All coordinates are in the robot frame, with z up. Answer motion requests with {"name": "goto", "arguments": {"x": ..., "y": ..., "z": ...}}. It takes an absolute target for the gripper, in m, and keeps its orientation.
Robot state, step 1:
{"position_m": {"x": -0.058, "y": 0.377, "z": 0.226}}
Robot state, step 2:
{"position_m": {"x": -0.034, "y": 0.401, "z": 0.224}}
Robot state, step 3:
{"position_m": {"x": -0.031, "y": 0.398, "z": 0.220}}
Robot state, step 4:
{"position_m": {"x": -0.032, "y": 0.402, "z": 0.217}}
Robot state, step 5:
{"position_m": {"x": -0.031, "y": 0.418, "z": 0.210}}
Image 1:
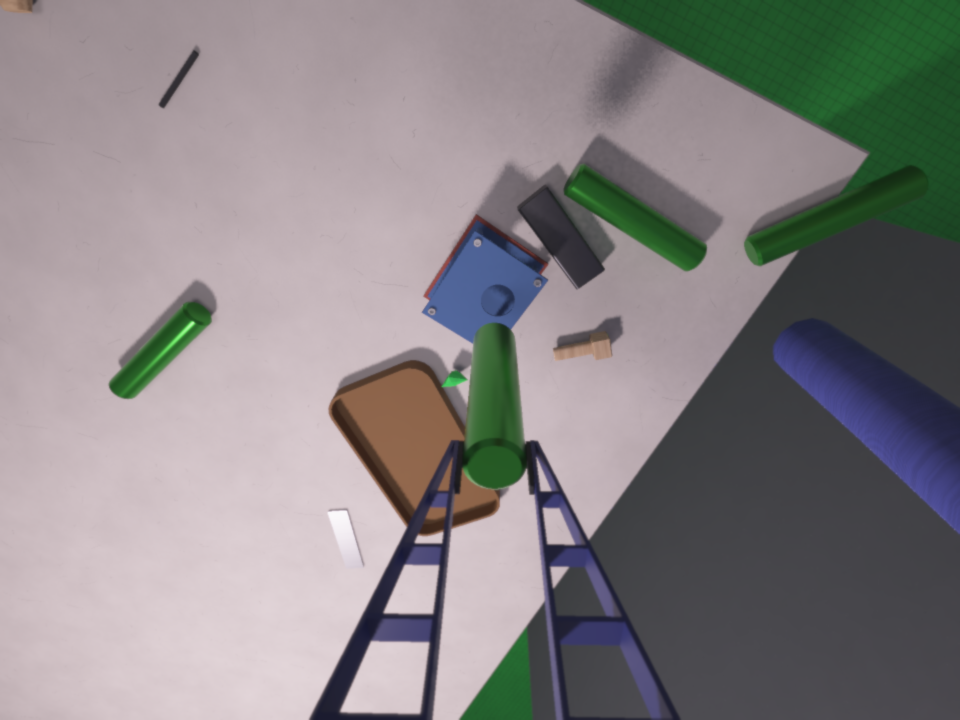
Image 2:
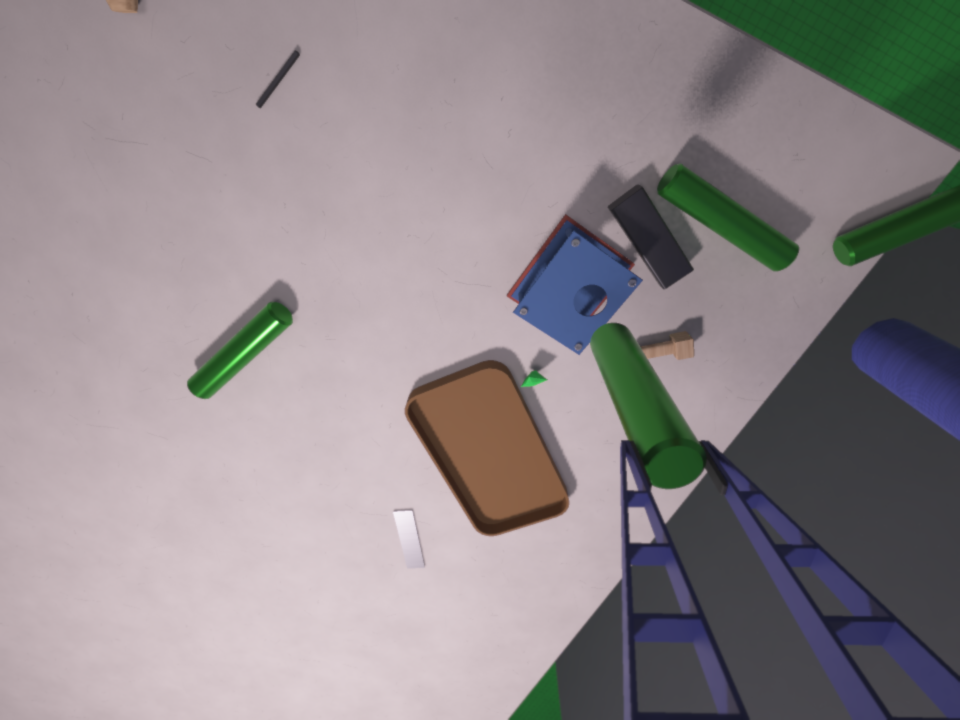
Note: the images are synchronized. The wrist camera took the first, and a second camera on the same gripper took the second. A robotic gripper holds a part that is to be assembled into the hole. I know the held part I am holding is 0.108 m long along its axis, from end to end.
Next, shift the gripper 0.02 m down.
{"name": "goto", "arguments": {"x": -0.031, "y": 0.418, "z": 0.190}}
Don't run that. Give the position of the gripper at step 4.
{"x": -0.032, "y": 0.402, "z": 0.217}
